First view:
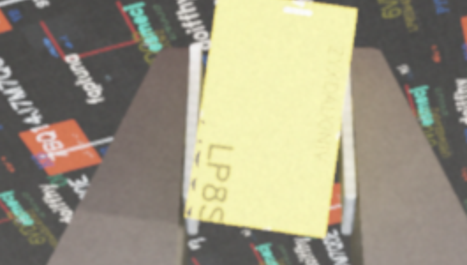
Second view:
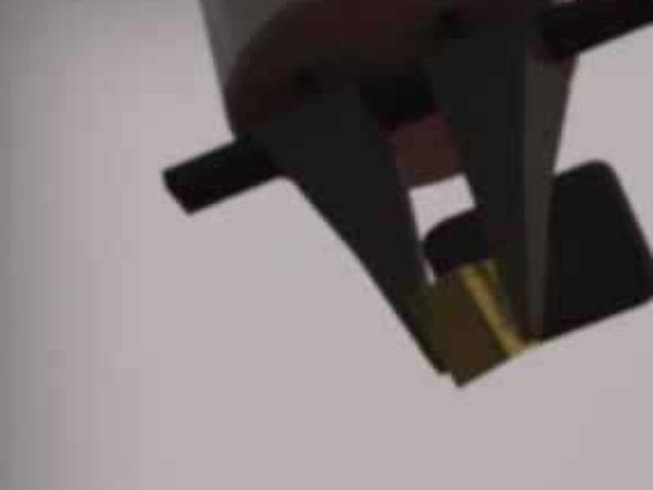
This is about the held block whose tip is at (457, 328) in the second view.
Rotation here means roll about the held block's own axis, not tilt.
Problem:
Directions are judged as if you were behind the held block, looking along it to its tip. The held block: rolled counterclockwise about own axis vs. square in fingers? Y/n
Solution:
No

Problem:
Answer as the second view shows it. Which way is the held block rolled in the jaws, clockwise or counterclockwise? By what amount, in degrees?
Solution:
Counterclockwise, 8.3 degrees

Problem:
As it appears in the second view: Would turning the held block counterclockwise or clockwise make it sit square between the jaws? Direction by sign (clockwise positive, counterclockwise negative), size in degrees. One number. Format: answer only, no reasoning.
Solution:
8.3

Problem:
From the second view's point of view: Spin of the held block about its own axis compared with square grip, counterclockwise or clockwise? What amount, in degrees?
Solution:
Counterclockwise, 8.3 degrees
